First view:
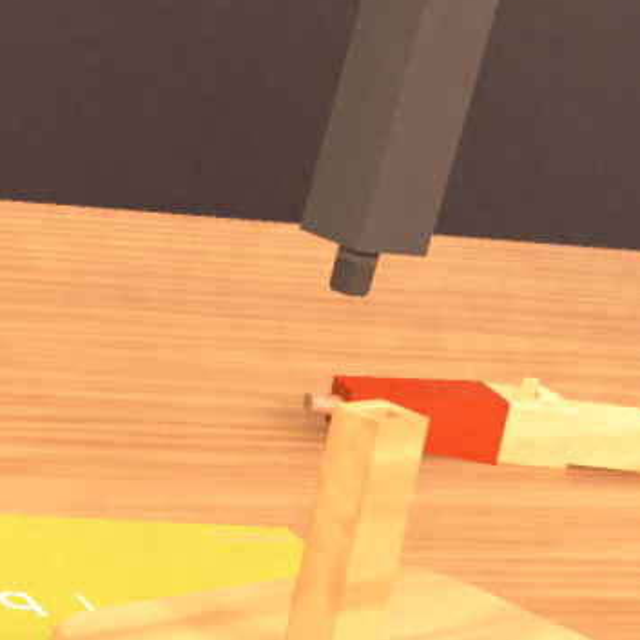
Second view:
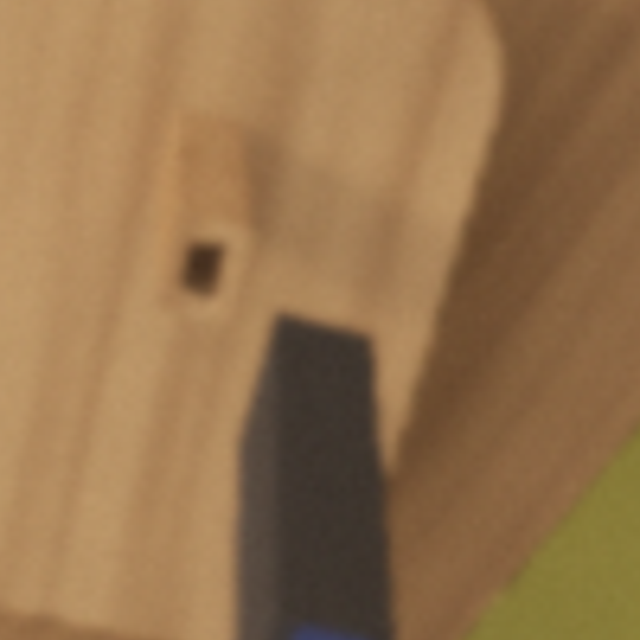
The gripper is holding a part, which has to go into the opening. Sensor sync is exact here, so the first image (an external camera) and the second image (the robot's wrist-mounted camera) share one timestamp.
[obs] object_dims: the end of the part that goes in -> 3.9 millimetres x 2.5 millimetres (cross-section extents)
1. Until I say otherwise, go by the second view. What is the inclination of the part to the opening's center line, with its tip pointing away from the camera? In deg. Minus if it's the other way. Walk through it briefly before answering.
Tip at [304, 361]
30 mm back along its center line: [308, 560]
If it were straight, that would be at [326, 531]
The difference has a component of 27.3 px farther from the camera
At about 14.88 px/mm, that's 27.3 / 14.88 = 1.8 mm
Its back end leans asin(1.8 / 30) = 3° that way, so its tip points closer to the camera
Answer: -3

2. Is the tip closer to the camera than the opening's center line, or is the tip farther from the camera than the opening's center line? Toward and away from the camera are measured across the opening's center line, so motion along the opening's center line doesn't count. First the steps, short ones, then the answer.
The second view: tip at [304, 361], opening at [204, 269]
The first view: tip at [349, 293], opening at [381, 411]
Let g be the gap along the axis, d the offset away from the second view's camera, and s the offset to the right in the second view
s ≈ 6.7 mm
In the second view it looks 6.6 mm out along the axis: 0.31 g + 0.95 d - 0.05 s = 6.6
In the first view it looks 10.2 mm out along the axis: 0.97 g + 0.23 d + 0.07 s = 10.2
Solving: g = 9.0 mm, d = 4.4 mm
Answer: Farther

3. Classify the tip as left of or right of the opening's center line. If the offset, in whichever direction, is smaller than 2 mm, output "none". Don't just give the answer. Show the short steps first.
Tip at [304, 361], opening at [204, 269]
Gap along the axis ≈ 8.9 mm
Pushed straight in, it lands at [298, 319]
Its miss has a component of 89.8 px right
Scale that way ≈ 13.35 px/mm
Offset = 89.8 / 13.35 = 6.7 mm
Answer: Right

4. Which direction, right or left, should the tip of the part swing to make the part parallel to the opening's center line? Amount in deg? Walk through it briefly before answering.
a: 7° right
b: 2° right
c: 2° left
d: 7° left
Tip at [304, 361]
30 mm back along its center line: [308, 560]
If it were straight, that would be at [326, 531]
The difference has a component of 20.0 px left
At about 15.82 px/mm, that's 20.0 / 15.82 = 1.3 mm
Its back end leans asin(1.3 / 30) = 2° that way, so its tip points right
Answer: c
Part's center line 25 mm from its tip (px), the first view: [421, 33]
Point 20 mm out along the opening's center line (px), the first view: [428, 200]
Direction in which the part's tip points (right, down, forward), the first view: [-0.22, 0.95, 0.20]
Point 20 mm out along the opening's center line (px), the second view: [208, 366]
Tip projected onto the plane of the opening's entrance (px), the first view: [329, 383]

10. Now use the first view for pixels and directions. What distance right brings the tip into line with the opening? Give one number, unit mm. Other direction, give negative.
5.2

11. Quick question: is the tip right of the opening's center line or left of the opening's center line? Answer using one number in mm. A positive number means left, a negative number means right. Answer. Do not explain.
5.2
